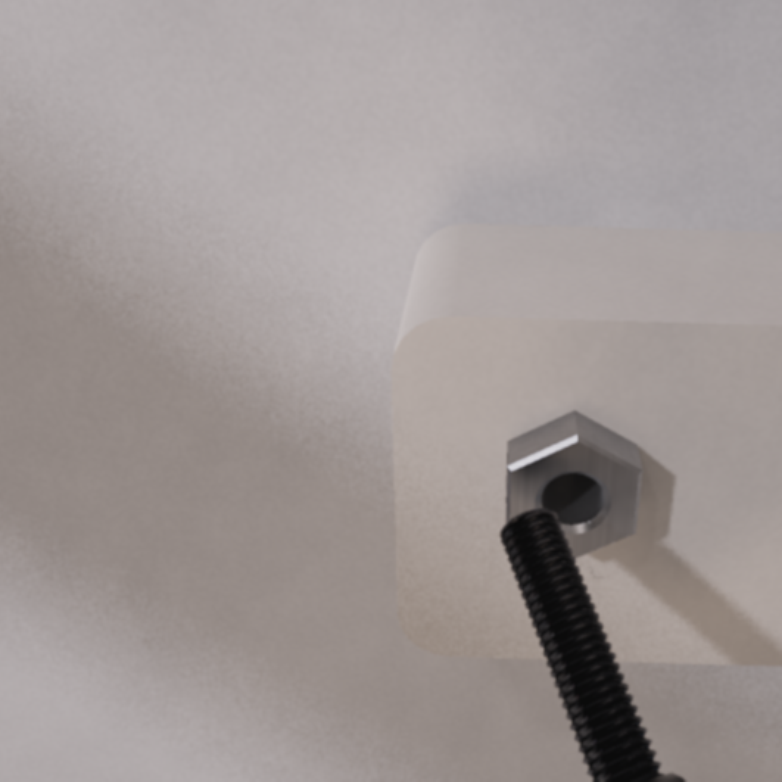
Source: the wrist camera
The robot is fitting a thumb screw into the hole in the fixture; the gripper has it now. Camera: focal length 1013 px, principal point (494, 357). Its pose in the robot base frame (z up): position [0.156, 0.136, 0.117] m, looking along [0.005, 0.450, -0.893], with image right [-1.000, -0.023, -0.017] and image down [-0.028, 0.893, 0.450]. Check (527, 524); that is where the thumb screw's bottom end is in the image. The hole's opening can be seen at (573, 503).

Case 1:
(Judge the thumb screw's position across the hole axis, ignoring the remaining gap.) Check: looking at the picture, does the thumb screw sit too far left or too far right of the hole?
Too far left
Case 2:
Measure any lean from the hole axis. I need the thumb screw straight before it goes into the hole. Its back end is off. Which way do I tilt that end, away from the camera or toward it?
Toward the camera.
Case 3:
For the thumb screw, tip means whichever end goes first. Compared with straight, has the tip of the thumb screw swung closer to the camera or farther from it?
closer
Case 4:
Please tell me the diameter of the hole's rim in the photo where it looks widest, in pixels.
64 px
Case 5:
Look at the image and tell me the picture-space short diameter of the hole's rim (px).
52 px
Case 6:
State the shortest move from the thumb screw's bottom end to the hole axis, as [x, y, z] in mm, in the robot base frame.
[-4.7, 1.5, 0.0]
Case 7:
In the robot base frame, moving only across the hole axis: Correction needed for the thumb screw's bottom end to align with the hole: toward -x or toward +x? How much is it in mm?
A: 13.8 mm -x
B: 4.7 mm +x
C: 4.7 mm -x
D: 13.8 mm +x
C
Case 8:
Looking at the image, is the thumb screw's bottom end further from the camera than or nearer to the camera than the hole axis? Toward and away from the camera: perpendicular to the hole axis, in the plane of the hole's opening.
Nearer
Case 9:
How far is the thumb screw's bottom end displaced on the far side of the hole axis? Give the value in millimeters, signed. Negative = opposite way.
-1.9
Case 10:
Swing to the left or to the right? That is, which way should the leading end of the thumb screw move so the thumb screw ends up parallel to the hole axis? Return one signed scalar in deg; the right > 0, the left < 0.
17
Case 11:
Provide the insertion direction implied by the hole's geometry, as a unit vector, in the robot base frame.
[0.00, 0.00, -1.00]
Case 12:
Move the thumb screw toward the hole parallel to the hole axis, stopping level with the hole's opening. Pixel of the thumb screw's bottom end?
(527, 489)
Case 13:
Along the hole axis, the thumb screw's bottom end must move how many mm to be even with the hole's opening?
5.9 mm
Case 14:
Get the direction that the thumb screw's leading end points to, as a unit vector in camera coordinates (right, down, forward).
[-0.31, -0.75, 0.59]
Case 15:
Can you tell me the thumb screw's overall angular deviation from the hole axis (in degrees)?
31°
